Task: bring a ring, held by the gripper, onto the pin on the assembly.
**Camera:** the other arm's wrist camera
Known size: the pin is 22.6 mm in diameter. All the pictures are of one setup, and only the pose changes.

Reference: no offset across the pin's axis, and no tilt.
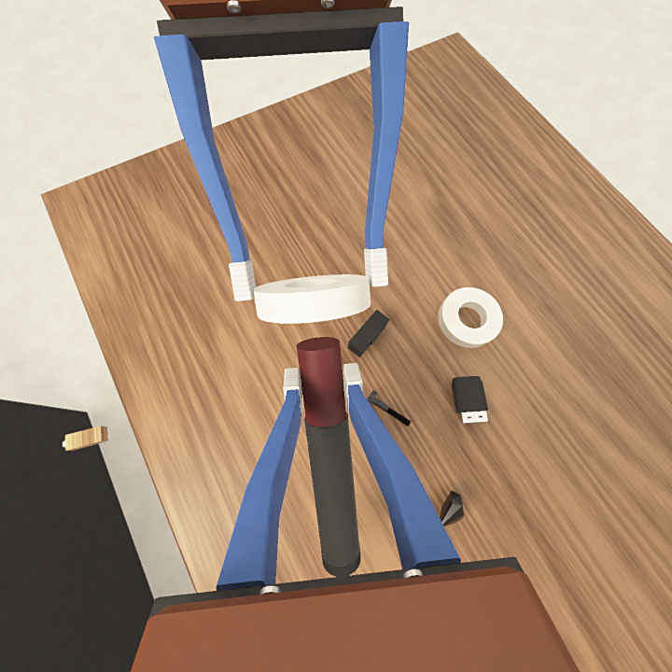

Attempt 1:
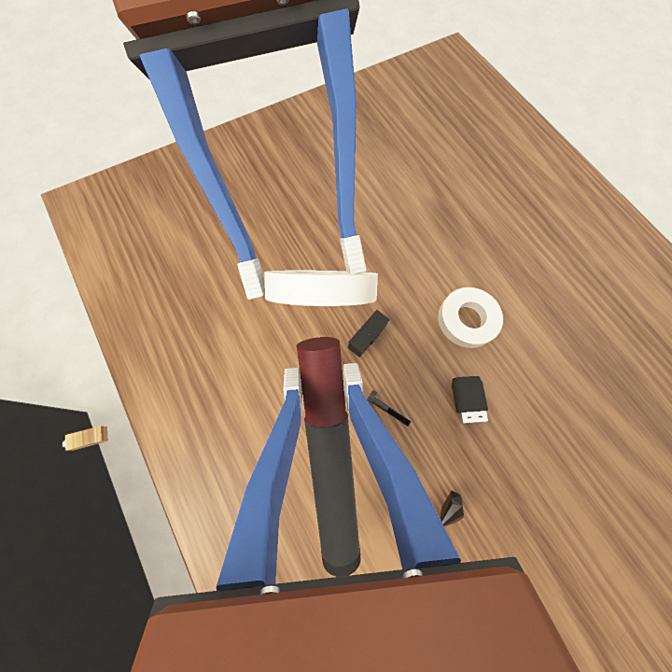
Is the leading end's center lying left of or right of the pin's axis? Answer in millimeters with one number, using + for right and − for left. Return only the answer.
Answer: 4.0
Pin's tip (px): (318, 343)
